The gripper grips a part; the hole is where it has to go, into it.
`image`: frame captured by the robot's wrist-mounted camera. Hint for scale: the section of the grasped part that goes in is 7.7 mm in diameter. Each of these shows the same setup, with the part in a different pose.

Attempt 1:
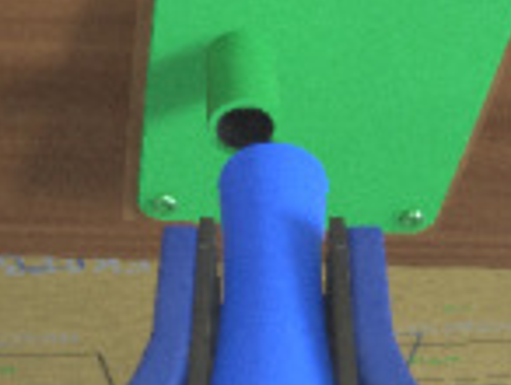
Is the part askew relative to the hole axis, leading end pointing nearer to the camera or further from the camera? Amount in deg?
7° further

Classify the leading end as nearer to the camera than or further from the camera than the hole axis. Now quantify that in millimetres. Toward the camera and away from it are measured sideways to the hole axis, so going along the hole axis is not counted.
1.9 mm further

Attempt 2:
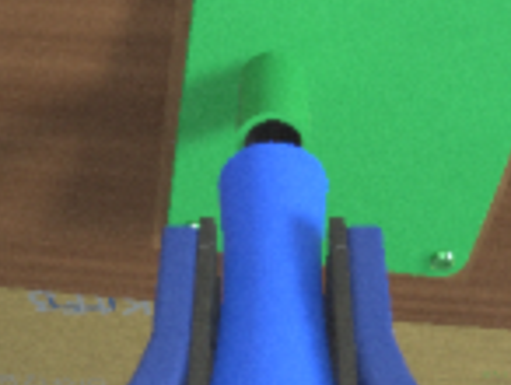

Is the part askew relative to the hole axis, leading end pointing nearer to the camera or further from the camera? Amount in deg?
0°

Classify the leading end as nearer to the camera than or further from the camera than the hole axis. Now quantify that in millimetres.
0.3 mm nearer

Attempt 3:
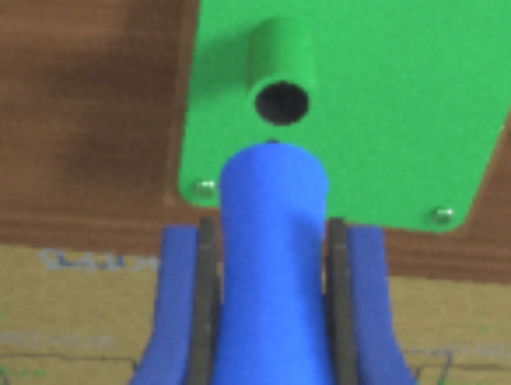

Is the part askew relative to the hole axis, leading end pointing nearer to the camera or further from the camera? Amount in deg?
3° further

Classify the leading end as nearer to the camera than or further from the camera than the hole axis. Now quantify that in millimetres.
0.2 mm further

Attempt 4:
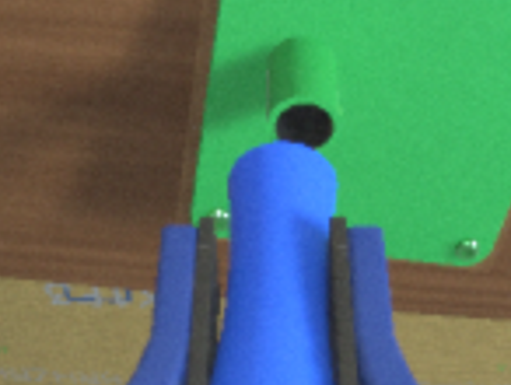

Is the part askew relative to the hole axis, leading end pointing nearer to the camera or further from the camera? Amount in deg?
0°

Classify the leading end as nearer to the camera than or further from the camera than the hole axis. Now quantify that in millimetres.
2.1 mm further
